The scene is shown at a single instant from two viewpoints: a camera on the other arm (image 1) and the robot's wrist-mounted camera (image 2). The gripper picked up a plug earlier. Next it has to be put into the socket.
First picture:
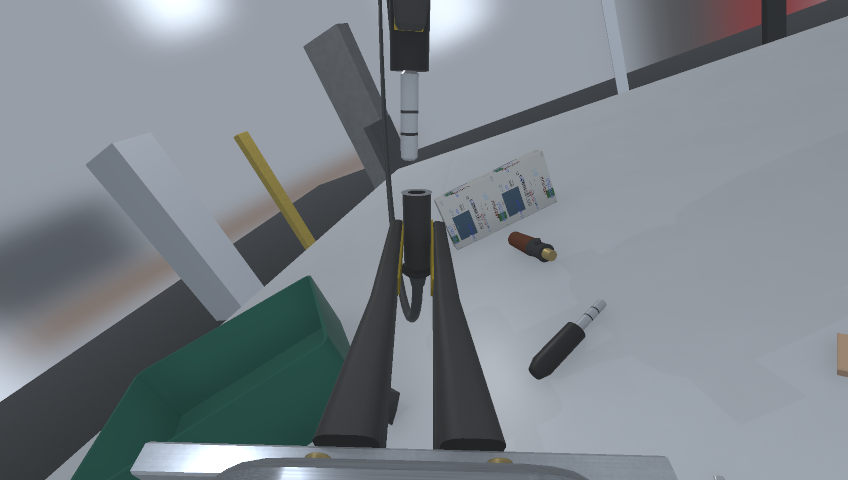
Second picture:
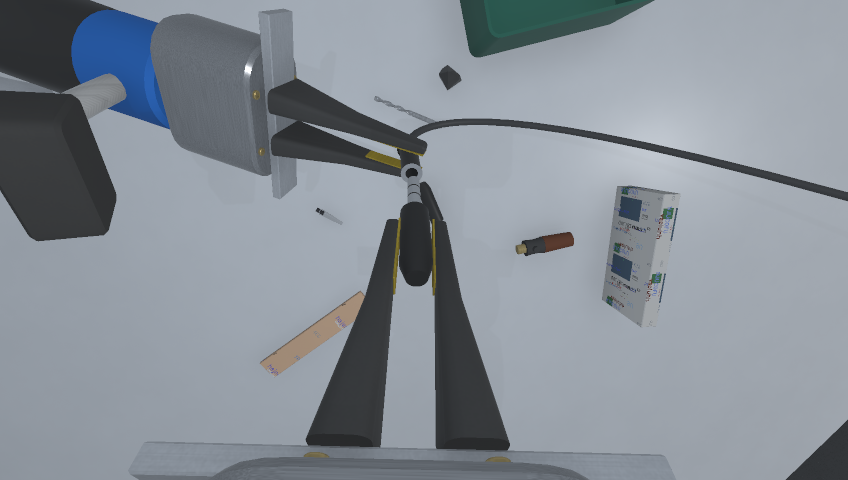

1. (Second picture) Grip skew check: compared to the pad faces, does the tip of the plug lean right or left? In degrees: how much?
Left, 3 degrees

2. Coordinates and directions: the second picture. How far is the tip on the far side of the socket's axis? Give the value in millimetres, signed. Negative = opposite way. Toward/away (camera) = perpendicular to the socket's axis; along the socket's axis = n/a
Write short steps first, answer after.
The second picture: tip at [413, 180], socket at [411, 173]
The first picture: tip at [409, 159], socket at [416, 192]
Let g be the gap along the axis, d the offset away from the second picture's camera, and s the offset to the right in the second picture
s ≈ 0.4 mm
In the second picture it looks 3.6 mm out along the axis: 0.47 g + 0.88 d = 3.6
In the first picture it looks 12.2 mm out along the axis: 0.97 g + 0.07 d + 0.22 s = 12.2
Solving: g = 12.7 mm, d = -2.7 mm
Answer: -2.7

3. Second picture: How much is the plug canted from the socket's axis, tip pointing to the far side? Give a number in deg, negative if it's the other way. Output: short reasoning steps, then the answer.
If it were straight, the plug would be seen about 29° from end-on
It's seen about 30° from end-on
Its back end leans 30 - 29 = 1° to the far side, so its tip points to the near side
Answer: -1

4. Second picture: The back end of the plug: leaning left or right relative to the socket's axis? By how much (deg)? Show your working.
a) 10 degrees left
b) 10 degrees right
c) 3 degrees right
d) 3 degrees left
Tip at [413, 180]
50 mm back along its center line: [415, 241]
If it were straight, that would be at [421, 240]
The difference has a component of 6.4 px left
At about 2.43 px/mm, that's 6.4 / 2.43 = 2.6 mm
Its back end leans asin(2.6 / 50) = 3° that way, so its tip points right
Answer: d
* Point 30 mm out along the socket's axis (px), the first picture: [415, 110]
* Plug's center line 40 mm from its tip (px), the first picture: [409, 37]
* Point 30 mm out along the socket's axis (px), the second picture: [415, 202]
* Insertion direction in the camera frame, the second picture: [-0.09, -0.63, 0.77]
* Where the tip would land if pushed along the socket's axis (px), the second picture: [411, 169]
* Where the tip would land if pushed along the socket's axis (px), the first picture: [409, 192]

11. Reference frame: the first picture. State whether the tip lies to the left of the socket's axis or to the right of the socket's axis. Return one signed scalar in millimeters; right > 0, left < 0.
-2.7

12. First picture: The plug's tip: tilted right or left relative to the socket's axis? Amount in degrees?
Left, 1 degree

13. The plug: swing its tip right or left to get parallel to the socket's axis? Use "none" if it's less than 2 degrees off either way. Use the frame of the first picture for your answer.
none
